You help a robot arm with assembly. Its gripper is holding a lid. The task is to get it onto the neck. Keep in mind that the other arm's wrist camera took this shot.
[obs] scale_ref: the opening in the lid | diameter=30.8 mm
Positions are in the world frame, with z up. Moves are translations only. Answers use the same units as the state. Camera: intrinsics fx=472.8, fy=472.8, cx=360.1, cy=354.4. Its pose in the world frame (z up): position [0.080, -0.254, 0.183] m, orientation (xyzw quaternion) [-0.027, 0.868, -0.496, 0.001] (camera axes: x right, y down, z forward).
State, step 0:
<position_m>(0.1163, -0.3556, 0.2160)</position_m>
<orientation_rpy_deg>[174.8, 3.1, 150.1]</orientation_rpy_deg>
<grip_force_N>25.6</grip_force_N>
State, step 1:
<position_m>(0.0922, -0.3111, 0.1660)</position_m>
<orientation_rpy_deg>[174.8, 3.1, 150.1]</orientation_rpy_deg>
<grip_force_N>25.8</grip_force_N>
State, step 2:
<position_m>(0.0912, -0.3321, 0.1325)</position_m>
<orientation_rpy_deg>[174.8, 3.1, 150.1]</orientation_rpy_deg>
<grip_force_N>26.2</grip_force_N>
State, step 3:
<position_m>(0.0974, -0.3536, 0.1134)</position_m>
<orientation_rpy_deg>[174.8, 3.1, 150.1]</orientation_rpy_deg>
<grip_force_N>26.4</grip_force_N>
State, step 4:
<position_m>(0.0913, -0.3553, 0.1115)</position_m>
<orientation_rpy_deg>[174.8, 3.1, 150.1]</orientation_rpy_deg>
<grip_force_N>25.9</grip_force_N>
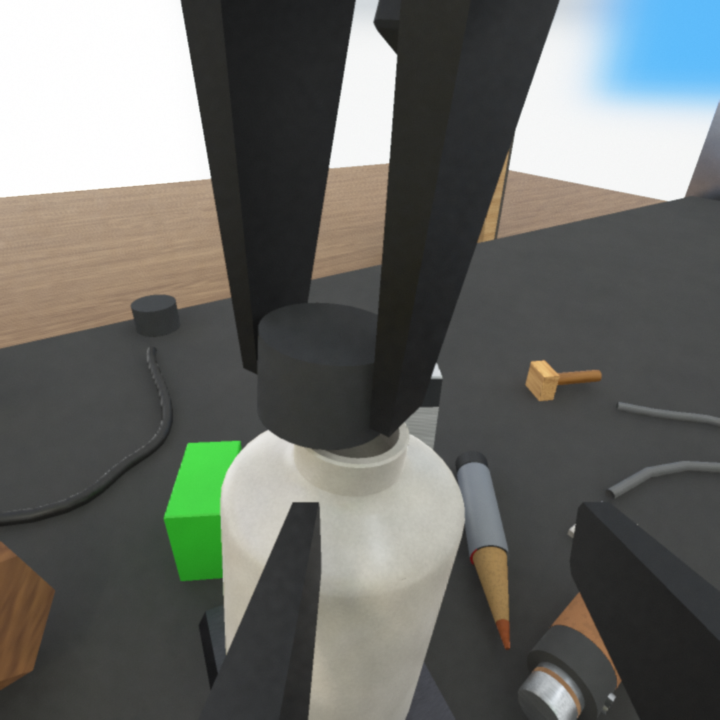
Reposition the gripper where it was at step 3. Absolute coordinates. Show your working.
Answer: Now at (0.0913, -0.3553, 0.1115)
Move by (0.0061, 0.0017, 0.0019)
x: 0.0913 + 0.0061 = 0.0974
y: -0.3553 + 0.0017 = -0.3536
z: 0.1115 + 0.0019 = 0.1134
=> (0.0974, -0.3536, 0.1134)
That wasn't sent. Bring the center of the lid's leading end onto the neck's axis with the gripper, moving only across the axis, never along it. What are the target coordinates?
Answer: (0.0832, -0.3512, 0.1110)
